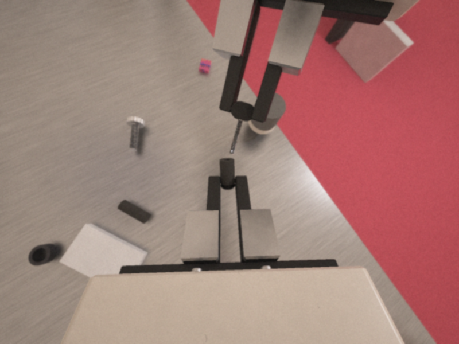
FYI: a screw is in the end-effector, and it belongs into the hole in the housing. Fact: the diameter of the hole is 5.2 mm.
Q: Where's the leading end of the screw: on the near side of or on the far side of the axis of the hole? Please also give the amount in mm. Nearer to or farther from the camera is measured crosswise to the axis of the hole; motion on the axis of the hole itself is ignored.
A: Hard to tell from this view: somewhere between 9 mm to the near side and 5 mm to the far side. A closer look or another angle would help.

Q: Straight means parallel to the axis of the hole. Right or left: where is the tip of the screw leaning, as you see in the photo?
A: left

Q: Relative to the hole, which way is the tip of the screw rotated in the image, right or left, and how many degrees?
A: Left, 17 degrees

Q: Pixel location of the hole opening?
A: (226, 159)

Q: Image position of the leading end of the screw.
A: (231, 153)

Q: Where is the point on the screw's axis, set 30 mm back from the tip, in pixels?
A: (242, 114)

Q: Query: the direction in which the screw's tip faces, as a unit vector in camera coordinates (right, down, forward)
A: [-0.25, 0.89, 0.39]

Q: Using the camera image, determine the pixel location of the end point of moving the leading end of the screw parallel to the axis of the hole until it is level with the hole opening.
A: (231, 159)

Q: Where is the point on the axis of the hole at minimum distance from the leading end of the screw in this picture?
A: (226, 154)
